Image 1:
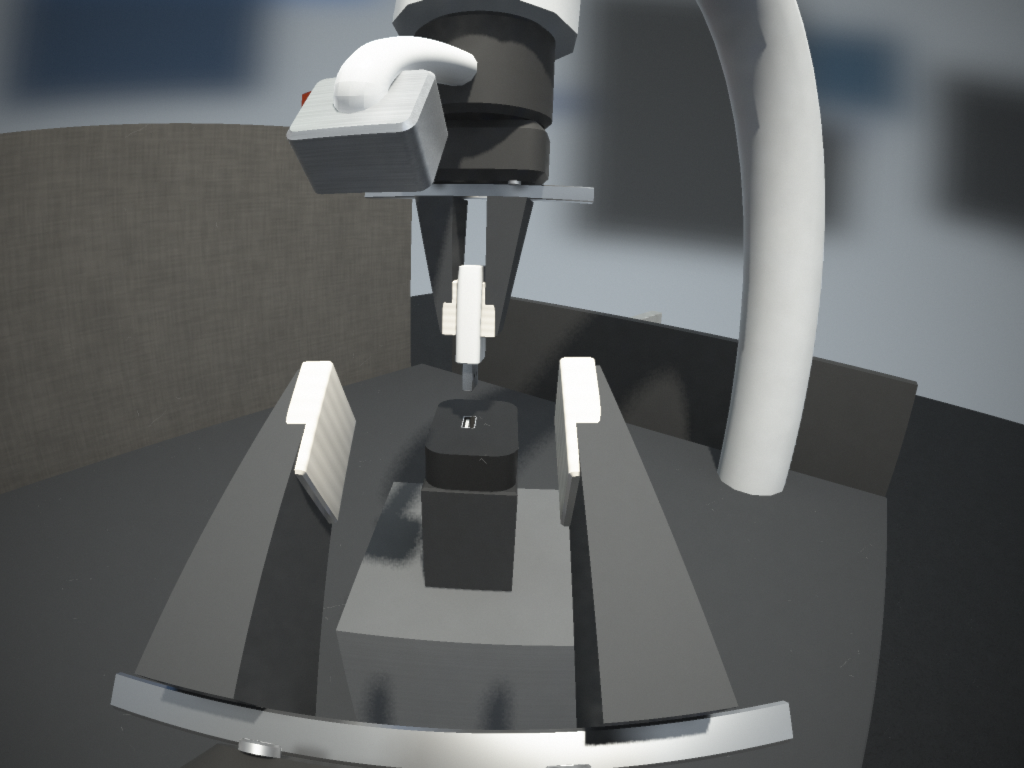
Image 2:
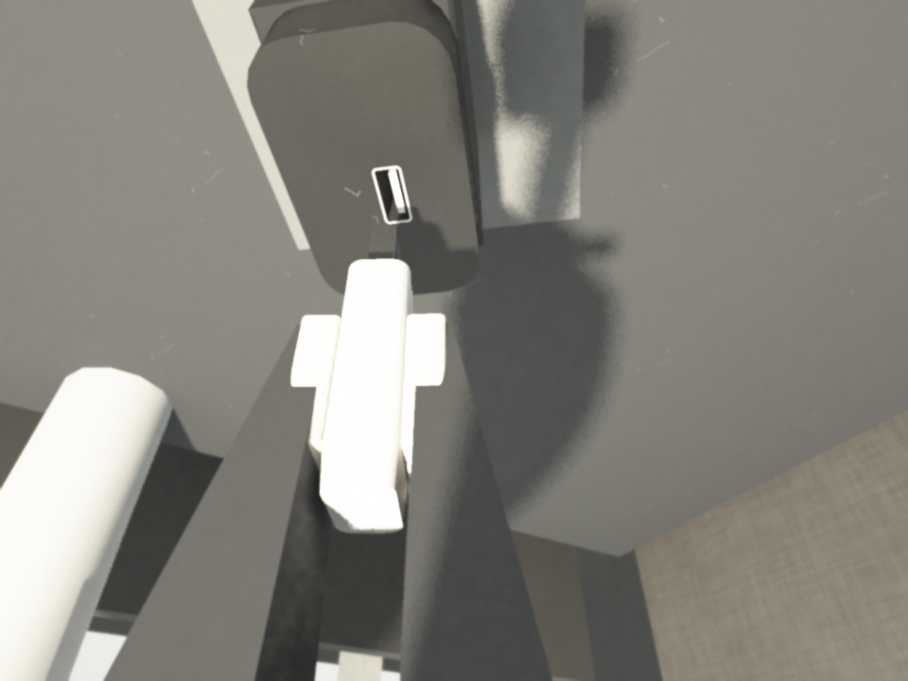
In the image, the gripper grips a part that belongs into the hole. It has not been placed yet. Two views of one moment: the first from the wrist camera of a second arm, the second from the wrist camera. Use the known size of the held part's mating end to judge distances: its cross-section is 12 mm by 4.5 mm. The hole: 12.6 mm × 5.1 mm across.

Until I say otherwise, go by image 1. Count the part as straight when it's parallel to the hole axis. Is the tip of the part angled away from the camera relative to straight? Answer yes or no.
no
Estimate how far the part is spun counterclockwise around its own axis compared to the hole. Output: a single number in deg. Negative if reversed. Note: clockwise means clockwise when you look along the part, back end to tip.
-8
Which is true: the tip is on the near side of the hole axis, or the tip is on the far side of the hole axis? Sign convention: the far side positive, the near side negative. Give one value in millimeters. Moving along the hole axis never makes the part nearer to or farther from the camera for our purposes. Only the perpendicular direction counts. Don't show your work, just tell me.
+1
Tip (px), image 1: x=470, y=387
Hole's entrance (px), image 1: x=469, y=422
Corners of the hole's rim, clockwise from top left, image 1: x=464, y=416, x=475, y=416, x=474, y=428, x=462, y=427
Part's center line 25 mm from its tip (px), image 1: x=471, y=329
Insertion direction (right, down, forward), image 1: [-0.05, 0.95, 0.32]
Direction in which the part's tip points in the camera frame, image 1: [-0.04, 0.96, 0.27]
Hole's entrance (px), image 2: x=392, y=196
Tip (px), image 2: x=387, y=247
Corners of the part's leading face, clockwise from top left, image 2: x=372, y=222, x=397, y=222, x=402, y=270, x=379, y=271
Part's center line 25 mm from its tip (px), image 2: x=378, y=352
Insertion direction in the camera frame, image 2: [0.01, -0.74, 0.67]
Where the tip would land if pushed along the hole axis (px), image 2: x=393, y=200
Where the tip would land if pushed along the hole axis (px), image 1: x=469, y=421
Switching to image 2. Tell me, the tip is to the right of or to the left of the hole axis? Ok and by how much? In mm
0 mm
